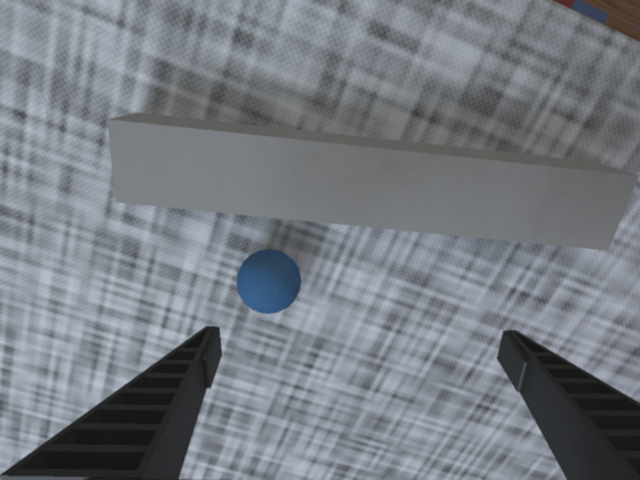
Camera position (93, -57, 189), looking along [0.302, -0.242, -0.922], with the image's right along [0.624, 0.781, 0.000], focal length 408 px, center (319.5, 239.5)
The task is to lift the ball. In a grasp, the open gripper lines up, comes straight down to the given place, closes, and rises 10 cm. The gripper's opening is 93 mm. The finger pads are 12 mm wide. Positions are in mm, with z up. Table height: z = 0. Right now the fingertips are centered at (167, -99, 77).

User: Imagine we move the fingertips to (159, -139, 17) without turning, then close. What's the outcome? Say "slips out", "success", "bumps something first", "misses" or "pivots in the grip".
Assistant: success

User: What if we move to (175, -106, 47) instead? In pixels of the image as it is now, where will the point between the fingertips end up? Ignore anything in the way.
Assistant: (350, 317)
